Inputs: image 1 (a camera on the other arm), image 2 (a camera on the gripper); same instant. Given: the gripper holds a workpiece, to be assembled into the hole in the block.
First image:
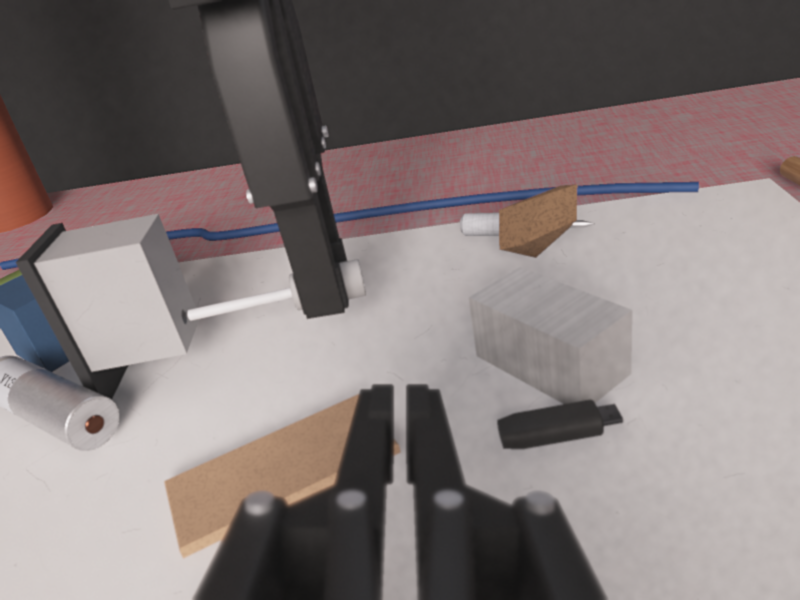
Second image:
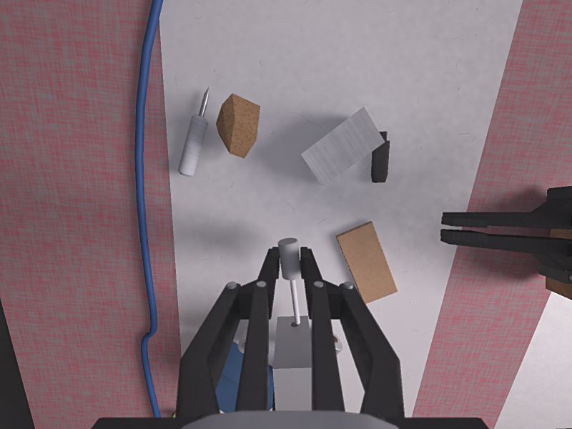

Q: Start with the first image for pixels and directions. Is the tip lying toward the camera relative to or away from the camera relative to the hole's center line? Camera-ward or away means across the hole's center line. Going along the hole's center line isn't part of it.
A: toward
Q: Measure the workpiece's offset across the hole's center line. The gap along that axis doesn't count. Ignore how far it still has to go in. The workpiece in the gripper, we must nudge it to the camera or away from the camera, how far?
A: Away from the camera, 3.3 mm.
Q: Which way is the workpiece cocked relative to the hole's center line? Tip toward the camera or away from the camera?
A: toward
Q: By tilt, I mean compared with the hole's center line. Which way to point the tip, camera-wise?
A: Away from the camera.
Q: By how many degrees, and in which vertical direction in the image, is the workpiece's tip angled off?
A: 2.0° down
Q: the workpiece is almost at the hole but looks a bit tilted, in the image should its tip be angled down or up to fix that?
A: its tip should be angled up.
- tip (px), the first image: (189, 315)
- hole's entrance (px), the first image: (184, 316)
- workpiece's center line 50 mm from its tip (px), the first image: (311, 288)
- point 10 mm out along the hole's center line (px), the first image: (208, 312)
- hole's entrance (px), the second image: (294, 324)
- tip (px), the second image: (297, 322)
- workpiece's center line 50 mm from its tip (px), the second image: (290, 266)
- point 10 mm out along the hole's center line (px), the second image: (293, 314)
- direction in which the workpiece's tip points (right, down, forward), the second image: [0.11, 0.97, 0.23]
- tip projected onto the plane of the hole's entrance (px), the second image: (297, 325)
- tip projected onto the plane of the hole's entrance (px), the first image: (181, 316)
